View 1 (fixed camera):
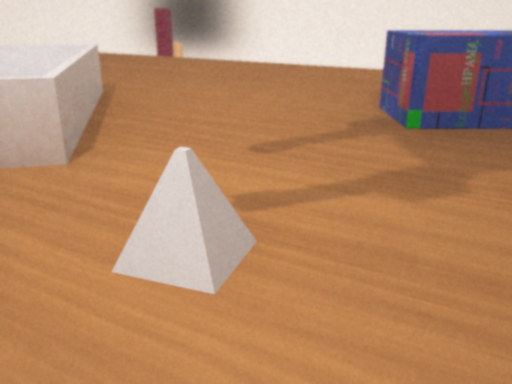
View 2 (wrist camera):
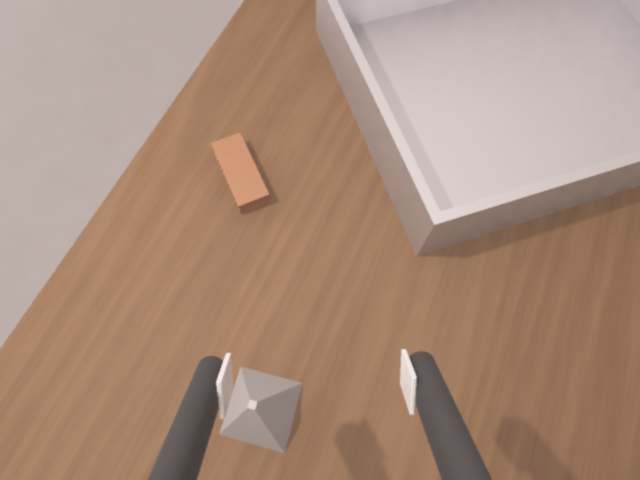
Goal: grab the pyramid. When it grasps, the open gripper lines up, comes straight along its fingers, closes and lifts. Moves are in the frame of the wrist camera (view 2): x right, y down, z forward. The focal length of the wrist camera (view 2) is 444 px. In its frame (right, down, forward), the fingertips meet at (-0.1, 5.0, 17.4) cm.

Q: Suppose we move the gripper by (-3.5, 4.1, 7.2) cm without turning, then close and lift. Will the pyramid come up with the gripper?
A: Yes

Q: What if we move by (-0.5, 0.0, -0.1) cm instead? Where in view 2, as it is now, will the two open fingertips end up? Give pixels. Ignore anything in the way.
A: (218, 371) and (388, 367)

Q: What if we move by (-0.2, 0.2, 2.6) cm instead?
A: (239, 356) and (385, 353)

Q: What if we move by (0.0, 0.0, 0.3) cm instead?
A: (233, 367) and (399, 364)

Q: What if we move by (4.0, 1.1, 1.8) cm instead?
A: (332, 383) and (484, 380)

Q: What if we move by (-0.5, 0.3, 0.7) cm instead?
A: (223, 372) and (385, 369)

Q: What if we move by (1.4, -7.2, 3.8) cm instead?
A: (277, 194) and (415, 192)

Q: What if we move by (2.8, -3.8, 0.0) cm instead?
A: (304, 272) and (472, 269)

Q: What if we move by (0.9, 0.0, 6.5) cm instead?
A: (273, 334) and (396, 332)
